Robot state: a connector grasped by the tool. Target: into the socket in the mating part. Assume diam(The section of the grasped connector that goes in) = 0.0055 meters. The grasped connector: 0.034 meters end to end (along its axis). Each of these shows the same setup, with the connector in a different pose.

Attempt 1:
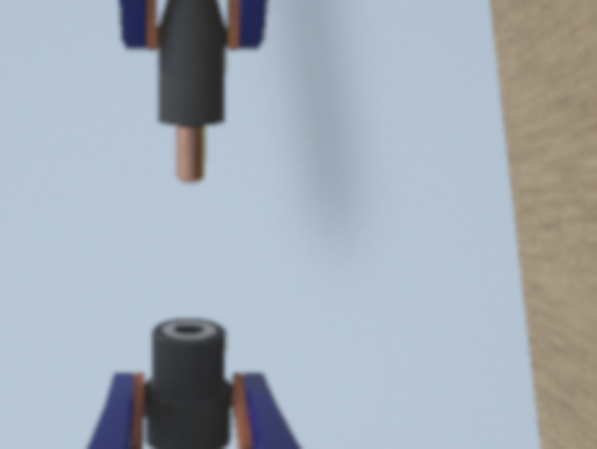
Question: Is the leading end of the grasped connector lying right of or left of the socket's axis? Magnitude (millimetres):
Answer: 0.0 mm
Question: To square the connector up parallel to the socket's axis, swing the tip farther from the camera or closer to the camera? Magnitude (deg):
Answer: 0.0 degrees
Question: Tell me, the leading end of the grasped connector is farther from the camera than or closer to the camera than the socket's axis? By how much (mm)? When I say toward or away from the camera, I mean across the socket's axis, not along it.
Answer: 0.0 mm
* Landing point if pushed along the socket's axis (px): x=189, y=329
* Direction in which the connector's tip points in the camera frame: [0.00, 0.93, 0.37]

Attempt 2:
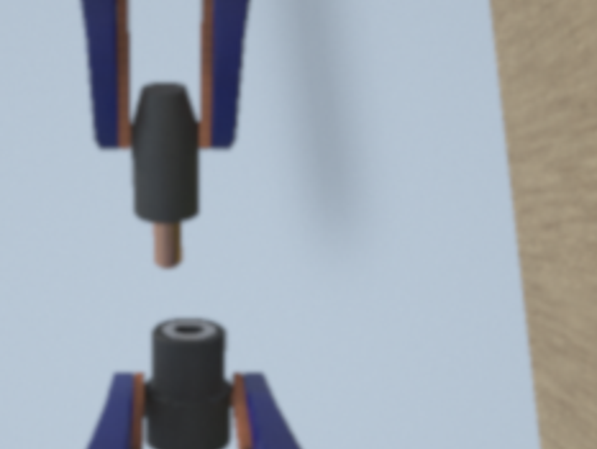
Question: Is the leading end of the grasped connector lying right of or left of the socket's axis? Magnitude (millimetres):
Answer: Left, 4.1 mm
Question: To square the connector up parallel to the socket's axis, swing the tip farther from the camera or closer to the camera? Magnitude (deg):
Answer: Closer, 9.0 degrees
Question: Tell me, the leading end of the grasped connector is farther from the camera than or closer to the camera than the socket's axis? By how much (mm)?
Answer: Closer, 1.5 mm
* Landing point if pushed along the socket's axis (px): x=168, y=332
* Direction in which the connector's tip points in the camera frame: [0.03, 0.86, 0.51]

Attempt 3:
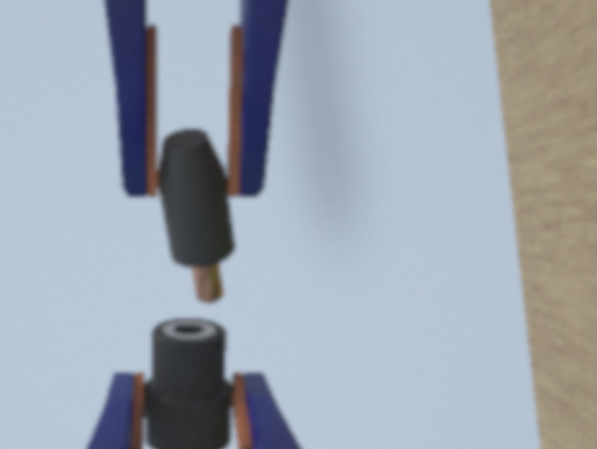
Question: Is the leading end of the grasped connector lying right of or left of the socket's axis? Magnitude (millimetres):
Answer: Right, 4.1 mm
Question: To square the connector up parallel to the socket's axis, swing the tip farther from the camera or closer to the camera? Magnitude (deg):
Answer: Closer, 16.0 degrees
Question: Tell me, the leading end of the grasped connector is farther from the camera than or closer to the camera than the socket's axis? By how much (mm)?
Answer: Closer, 0.3 mm
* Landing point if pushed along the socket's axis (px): x=210, y=330
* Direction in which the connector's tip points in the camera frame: [0.16, 0.79, 0.60]

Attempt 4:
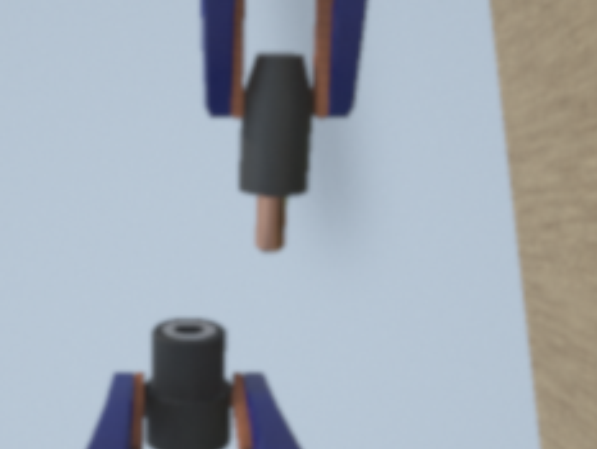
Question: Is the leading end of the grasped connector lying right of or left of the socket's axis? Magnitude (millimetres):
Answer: Right, 14.8 mm
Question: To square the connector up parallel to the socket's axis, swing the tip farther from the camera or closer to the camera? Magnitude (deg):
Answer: 0.0 degrees
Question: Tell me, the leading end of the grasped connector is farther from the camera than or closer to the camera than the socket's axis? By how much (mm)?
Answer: Closer, 9.7 mm
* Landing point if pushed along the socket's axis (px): x=265, y=349
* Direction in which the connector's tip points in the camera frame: [-0.01, 0.93, 0.37]

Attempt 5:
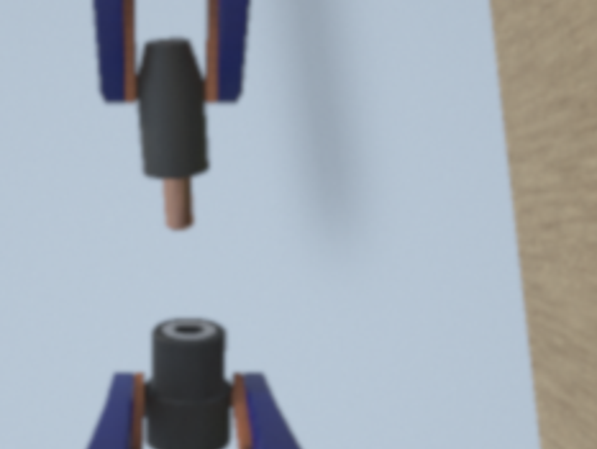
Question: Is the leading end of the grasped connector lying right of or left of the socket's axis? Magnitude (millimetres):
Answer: Left, 1.8 mm
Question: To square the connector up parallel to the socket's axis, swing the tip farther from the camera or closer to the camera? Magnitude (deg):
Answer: Closer, 3.6 degrees
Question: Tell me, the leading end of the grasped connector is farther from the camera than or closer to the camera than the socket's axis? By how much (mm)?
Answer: Closer, 1.5 mm
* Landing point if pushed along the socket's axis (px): x=179, y=332
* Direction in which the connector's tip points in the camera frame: [0.07, 0.90, 0.42]
